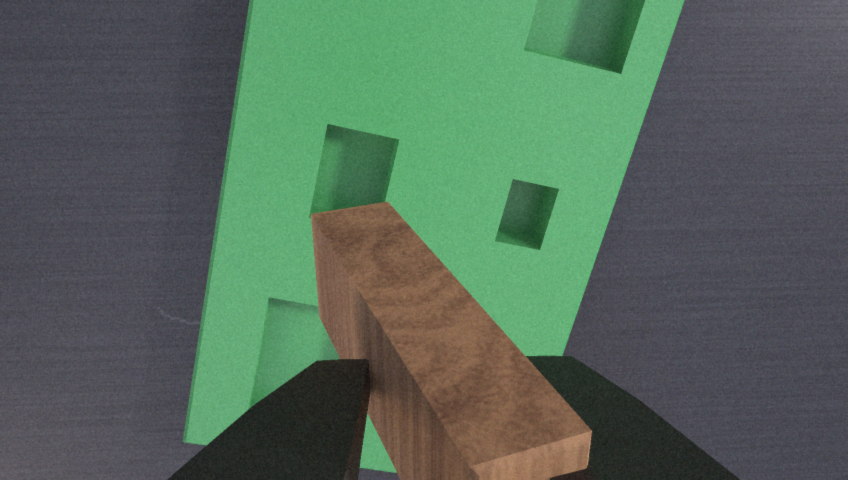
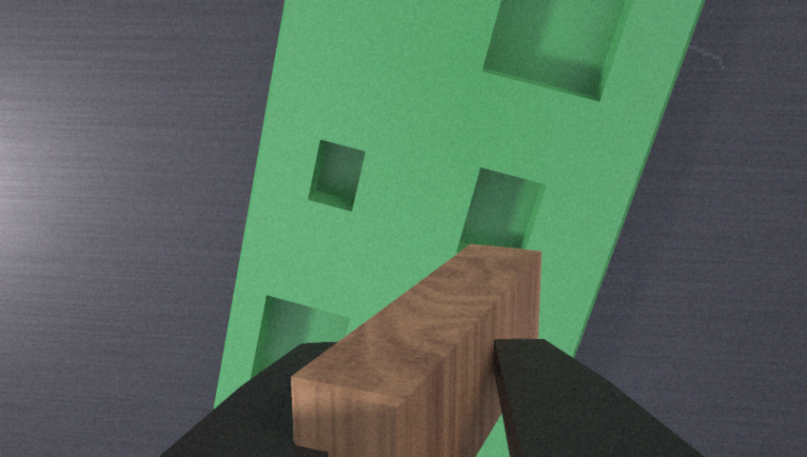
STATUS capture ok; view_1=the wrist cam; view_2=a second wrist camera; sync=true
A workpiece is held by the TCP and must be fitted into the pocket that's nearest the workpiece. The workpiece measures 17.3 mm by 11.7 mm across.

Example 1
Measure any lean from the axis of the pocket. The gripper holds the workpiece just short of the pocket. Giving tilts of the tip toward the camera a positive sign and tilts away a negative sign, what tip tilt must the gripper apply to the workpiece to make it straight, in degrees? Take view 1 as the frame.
-4°
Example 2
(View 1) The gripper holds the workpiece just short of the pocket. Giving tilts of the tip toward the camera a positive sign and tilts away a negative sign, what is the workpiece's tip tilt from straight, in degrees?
+4°
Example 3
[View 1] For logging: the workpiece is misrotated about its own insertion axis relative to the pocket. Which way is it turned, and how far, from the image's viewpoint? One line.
counterclockwise 15 degrees
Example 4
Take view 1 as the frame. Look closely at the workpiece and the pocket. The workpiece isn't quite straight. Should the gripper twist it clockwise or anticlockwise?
clockwise
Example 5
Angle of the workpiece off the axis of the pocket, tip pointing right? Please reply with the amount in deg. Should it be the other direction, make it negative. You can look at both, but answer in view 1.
-17
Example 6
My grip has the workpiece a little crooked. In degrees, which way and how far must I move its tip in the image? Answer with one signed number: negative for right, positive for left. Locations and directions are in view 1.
-17°
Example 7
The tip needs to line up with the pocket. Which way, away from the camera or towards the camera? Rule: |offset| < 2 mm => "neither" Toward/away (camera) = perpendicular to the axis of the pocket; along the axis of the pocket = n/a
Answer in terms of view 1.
neither
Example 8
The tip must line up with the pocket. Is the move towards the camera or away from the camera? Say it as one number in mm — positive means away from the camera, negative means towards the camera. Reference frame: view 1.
+0.1
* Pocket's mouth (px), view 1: x=353, y=179
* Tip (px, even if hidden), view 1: x=351, y=258
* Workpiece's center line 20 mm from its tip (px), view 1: x=396, y=325
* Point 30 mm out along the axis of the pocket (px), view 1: x=351, y=230
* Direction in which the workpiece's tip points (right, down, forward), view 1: [-0.37, -0.41, 0.84]
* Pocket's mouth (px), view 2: x=500, y=219
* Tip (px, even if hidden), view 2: x=505, y=297
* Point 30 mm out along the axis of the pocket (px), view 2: x=504, y=269
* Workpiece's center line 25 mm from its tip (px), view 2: x=454, y=354
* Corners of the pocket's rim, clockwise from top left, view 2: x=480, y=167, x=546, y=184, x=519, y=269, x=456, y=252
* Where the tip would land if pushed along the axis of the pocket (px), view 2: x=499, y=219
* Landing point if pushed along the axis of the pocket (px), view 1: x=354, y=178
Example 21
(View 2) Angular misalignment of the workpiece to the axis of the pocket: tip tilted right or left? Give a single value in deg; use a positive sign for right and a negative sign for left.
+16
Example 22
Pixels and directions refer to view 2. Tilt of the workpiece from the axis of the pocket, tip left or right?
Right
